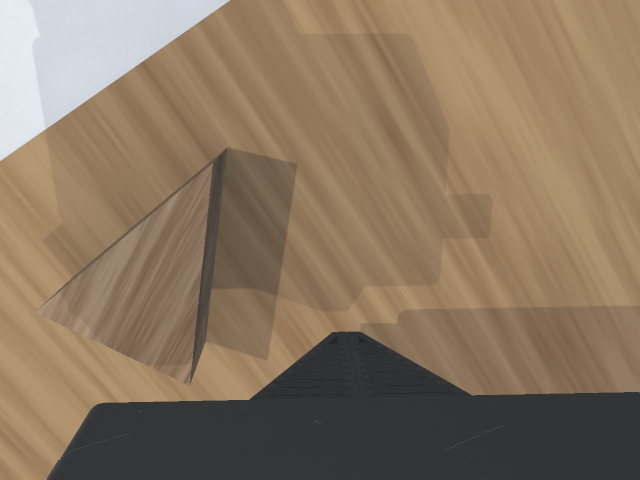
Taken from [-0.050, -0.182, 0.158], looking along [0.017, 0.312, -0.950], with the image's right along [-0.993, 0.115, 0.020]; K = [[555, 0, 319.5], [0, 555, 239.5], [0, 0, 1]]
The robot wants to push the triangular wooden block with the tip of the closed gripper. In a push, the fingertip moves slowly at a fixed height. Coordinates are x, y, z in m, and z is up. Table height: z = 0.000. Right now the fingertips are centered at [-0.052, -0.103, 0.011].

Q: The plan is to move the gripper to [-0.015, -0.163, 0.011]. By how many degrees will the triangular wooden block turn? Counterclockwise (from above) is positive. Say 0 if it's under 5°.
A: 27
